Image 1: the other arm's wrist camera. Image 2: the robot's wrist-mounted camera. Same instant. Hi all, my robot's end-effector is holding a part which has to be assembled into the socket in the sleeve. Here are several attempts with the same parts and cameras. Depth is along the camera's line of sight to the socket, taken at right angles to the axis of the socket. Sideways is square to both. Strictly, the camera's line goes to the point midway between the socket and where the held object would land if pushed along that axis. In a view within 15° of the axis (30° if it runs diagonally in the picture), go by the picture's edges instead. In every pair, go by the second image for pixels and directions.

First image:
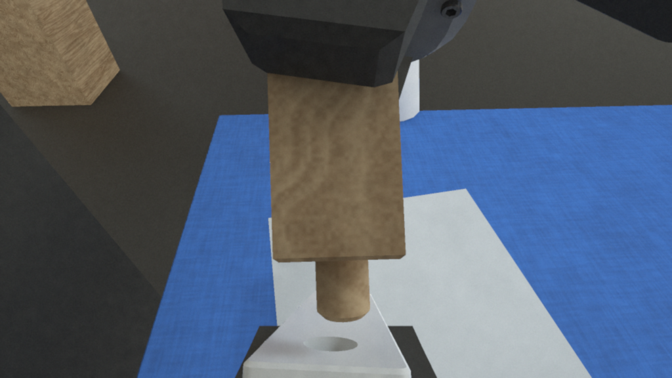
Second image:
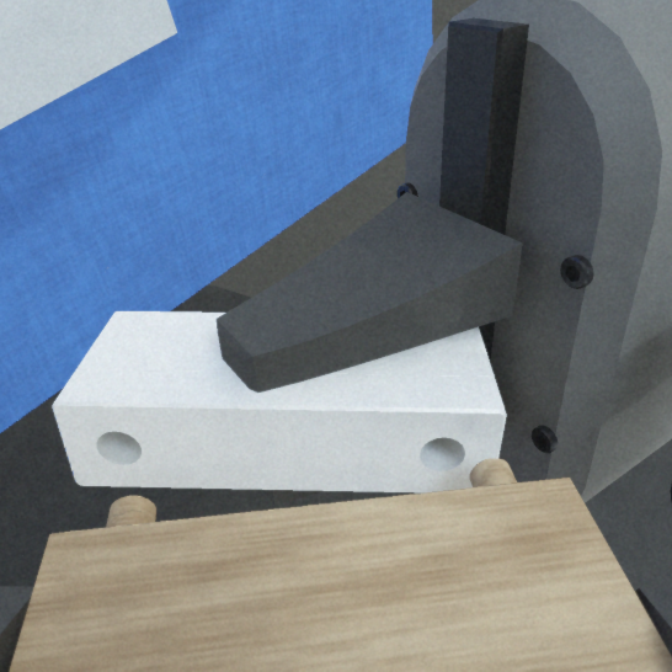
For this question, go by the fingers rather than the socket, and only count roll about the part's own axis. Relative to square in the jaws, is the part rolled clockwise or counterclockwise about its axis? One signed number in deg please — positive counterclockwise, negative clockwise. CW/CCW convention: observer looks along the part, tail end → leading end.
0
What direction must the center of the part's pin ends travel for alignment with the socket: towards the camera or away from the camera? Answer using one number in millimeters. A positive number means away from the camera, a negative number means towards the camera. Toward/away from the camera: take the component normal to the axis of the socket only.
2.0
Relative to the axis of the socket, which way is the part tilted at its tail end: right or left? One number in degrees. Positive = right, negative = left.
10

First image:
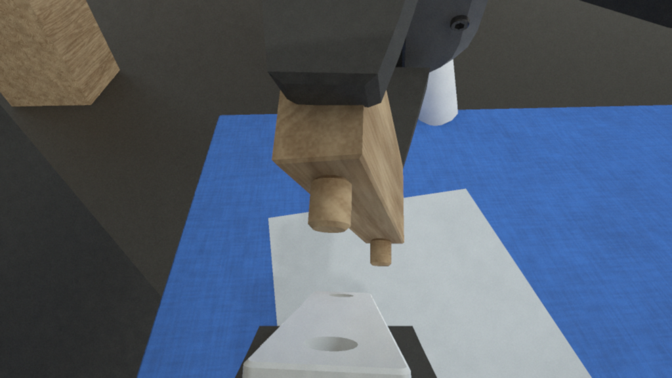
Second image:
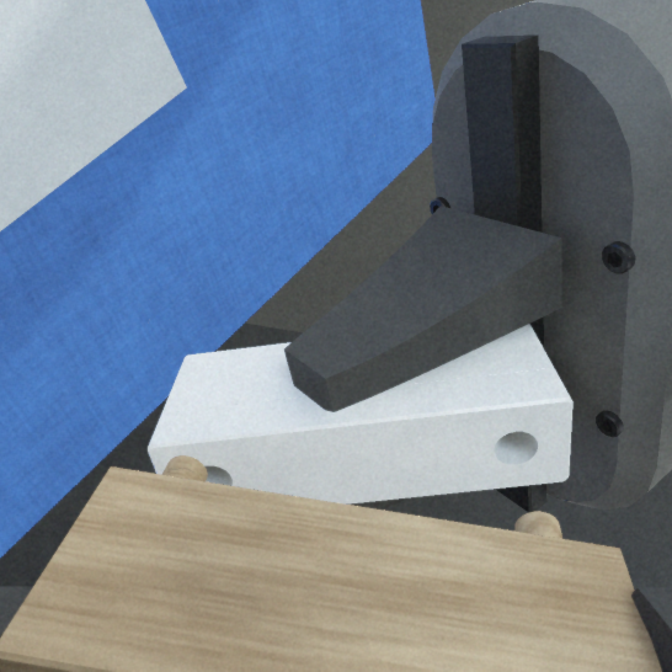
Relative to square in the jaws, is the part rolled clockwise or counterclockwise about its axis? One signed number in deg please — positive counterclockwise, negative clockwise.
-5
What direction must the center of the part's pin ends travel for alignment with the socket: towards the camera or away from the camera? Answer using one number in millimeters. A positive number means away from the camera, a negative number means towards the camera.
4.5
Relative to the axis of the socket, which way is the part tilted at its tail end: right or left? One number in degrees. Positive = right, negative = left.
-7

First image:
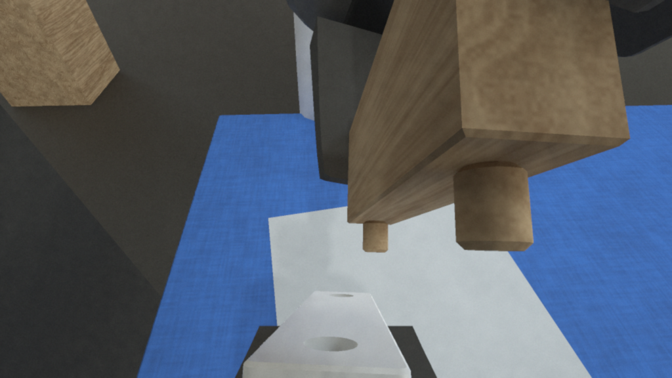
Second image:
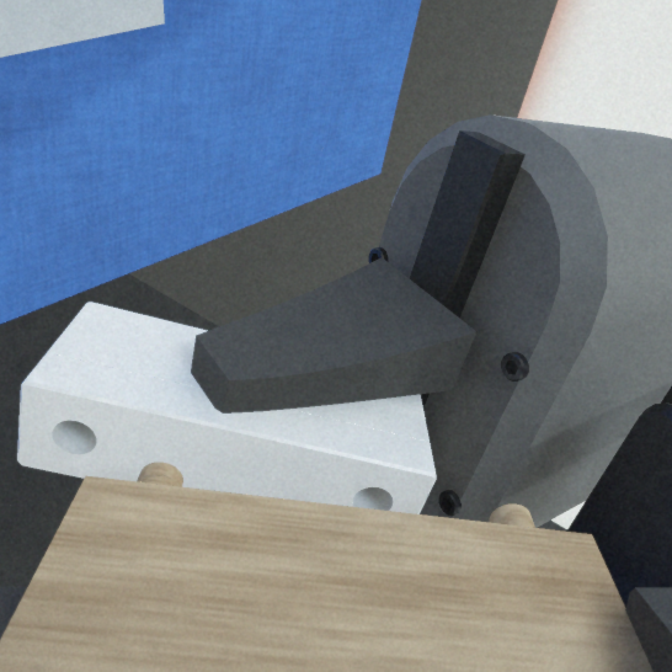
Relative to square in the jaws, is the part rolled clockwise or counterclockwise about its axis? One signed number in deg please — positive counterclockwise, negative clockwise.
-9
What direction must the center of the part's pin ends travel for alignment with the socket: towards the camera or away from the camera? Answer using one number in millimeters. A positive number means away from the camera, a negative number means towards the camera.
8.0
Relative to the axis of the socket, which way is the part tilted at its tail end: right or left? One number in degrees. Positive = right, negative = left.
0

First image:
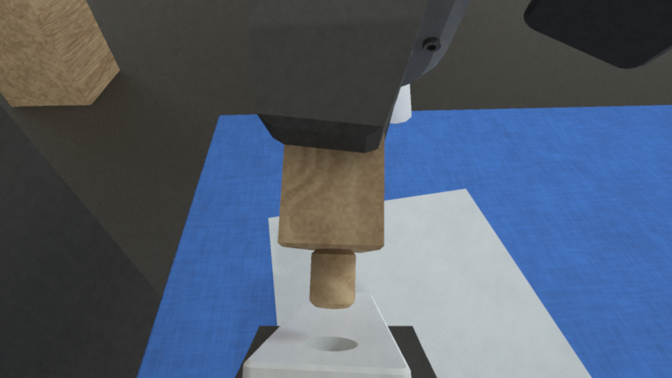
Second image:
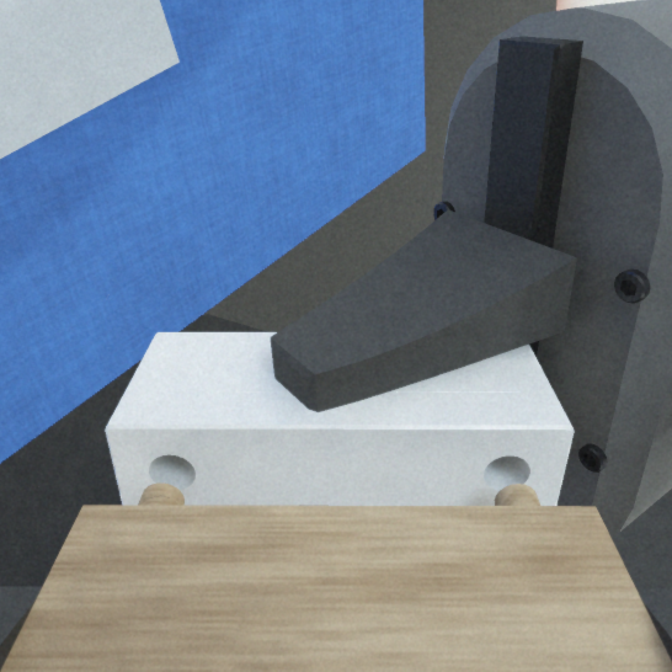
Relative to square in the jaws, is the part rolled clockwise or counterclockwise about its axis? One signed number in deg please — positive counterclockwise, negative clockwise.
0
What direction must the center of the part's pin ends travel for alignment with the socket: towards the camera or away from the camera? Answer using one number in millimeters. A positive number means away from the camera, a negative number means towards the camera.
0.0
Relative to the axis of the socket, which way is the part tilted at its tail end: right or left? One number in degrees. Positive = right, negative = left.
0

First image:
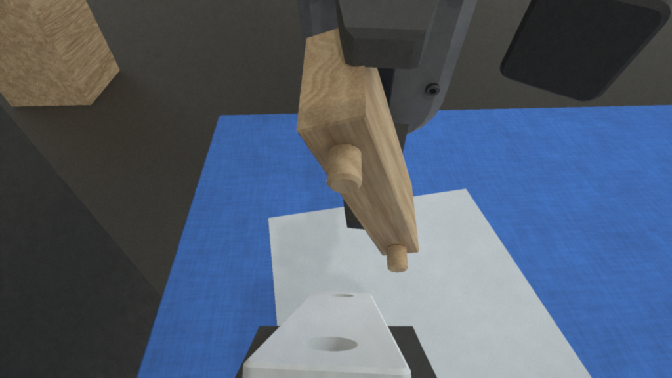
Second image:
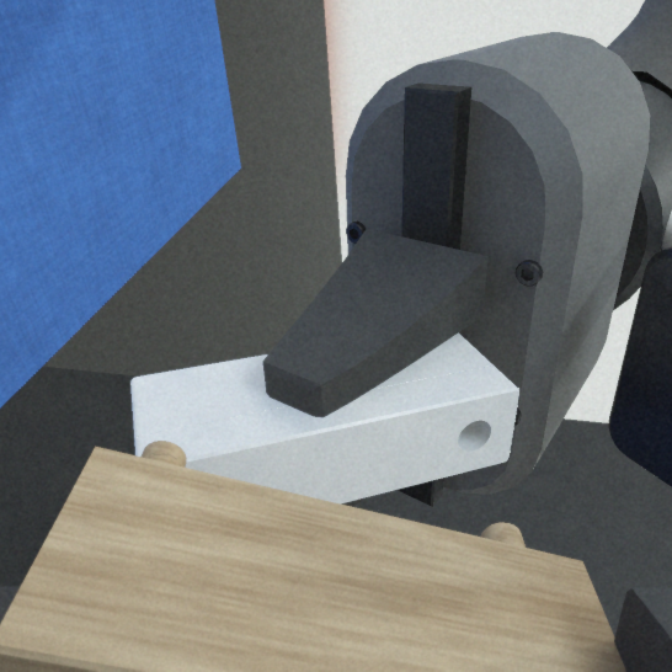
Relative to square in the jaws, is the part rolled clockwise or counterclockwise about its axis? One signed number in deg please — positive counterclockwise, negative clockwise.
-18
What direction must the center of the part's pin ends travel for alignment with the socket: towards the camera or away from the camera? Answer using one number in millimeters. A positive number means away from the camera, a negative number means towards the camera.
9.4
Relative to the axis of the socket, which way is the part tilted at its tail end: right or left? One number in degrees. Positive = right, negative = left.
-18
